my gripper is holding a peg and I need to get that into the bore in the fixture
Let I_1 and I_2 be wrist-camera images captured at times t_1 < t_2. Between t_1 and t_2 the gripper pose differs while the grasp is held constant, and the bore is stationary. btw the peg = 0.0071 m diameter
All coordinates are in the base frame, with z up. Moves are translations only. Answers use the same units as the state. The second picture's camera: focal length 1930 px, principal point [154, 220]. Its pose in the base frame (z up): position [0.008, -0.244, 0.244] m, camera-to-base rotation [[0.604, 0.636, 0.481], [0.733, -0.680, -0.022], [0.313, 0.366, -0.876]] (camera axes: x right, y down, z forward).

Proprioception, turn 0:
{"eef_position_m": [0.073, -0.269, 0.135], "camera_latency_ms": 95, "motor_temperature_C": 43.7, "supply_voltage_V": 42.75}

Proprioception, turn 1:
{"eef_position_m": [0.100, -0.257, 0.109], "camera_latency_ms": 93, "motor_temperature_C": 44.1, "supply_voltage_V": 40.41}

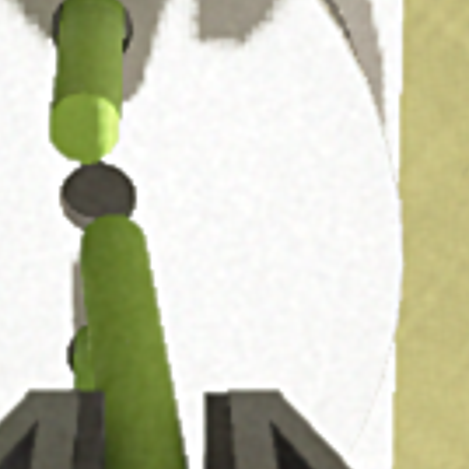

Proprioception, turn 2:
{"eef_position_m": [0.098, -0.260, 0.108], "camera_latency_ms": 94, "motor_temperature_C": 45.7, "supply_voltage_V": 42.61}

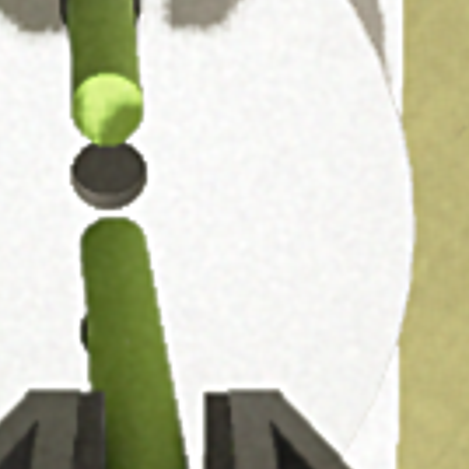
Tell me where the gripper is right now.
[0.098, -0.260, 0.108]
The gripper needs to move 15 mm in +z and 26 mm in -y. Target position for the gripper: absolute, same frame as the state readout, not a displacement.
[0.098, -0.286, 0.123]
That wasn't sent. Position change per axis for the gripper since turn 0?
[0.025, 0.009, -0.027]
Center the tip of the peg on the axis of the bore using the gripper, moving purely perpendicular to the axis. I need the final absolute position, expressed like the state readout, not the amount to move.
[0.100, -0.262, 0.108]
